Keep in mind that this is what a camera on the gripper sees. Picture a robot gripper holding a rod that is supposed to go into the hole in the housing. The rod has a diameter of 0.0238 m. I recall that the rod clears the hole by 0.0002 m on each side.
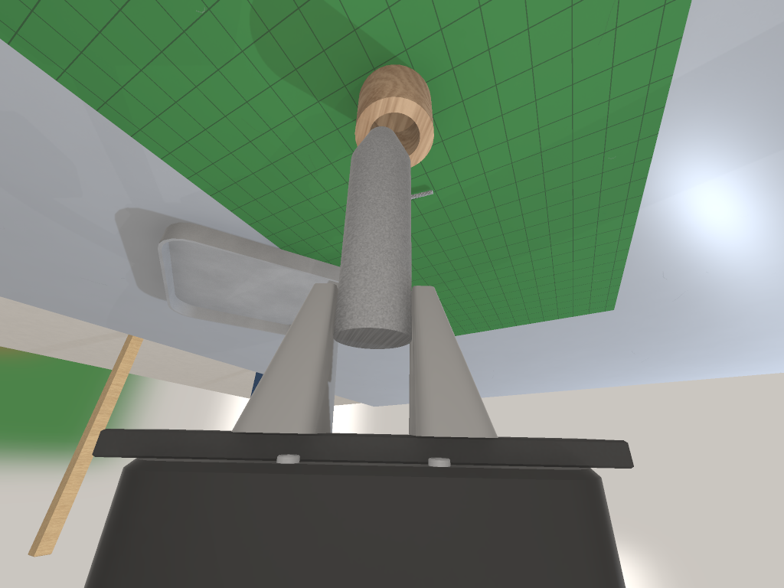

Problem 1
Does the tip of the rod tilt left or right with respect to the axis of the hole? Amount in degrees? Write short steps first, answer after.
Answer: Tip at [382, 139]
50 mm back along its center line: [377, 240]
If it were straight, that would be at [378, 232]
The difference has a component of 0.9 px left
At about 2.9 px/mm, that's 0.9 / 2.9 = 0.3 mm
Its back end leans asin(0.3 / 50) = 0° that way
So: 0°
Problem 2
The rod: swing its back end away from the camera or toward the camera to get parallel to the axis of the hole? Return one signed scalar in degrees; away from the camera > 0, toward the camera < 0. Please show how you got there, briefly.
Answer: If it were straight, the rod would be seen about 34° from end-on
It's seen about 40° from end-on
Its back end leans 40 - 34 = 6° away from the camera, so its tip points toward the camera
So: -6
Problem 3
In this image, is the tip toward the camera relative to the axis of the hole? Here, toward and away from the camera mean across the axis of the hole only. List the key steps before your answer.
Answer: Tip at [382, 139], hole at [394, 138]
Gap along the axis ≈ 17.5 mm
Pushed straight in, it lands at [383, 114]
Its miss has a component of 22.7 px toward the camera
Scale that way ≈ 2.09 px/mm
Offset = 22.7 / 2.09 = 10.9 mm
So: yes
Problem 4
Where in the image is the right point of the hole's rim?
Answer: [419, 138]
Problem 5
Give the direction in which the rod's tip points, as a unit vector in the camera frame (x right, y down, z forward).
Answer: [0.02, -0.91, 0.41]
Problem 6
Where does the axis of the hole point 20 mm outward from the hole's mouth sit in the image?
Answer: [394, 166]
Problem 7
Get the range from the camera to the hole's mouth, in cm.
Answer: 16.5 cm
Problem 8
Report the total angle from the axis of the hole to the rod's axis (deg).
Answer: 5
